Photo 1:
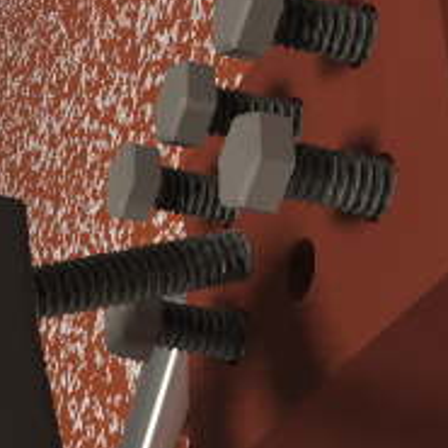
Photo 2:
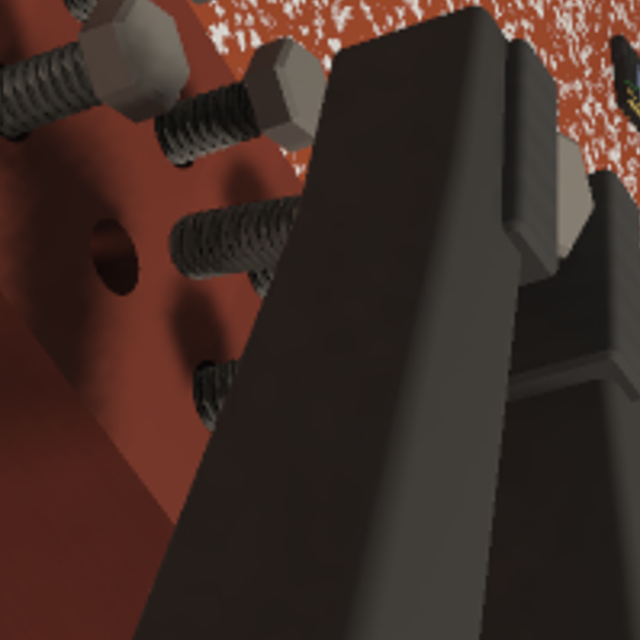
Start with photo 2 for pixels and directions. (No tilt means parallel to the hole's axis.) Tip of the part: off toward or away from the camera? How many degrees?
Away, 20°

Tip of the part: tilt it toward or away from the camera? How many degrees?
Toward, 20°

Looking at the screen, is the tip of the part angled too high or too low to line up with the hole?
Too high

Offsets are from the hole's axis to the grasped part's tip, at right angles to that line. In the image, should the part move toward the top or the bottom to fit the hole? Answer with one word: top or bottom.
top

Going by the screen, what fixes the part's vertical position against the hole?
Bring it higher

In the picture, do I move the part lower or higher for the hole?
Move it higher in the picture.
